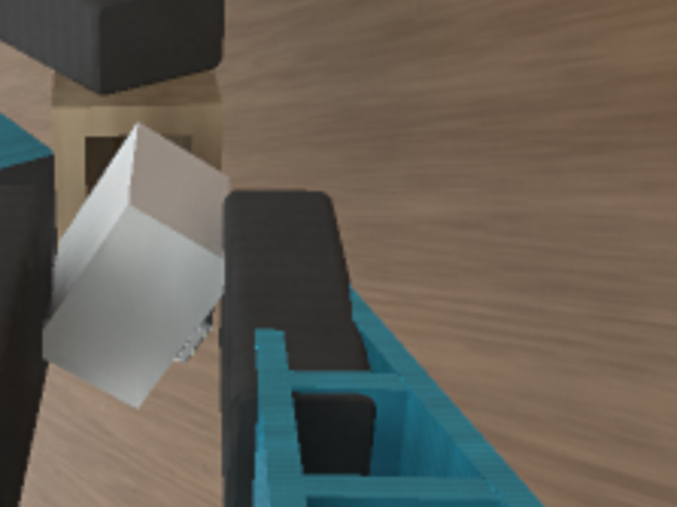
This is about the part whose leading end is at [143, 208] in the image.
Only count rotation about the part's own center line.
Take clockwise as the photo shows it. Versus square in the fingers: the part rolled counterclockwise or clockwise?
Clockwise

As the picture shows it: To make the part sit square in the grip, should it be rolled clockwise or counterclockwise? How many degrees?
Counterclockwise, 32°

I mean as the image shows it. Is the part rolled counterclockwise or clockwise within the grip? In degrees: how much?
Clockwise, 32°

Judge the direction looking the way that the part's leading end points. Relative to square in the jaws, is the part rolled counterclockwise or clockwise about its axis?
Clockwise
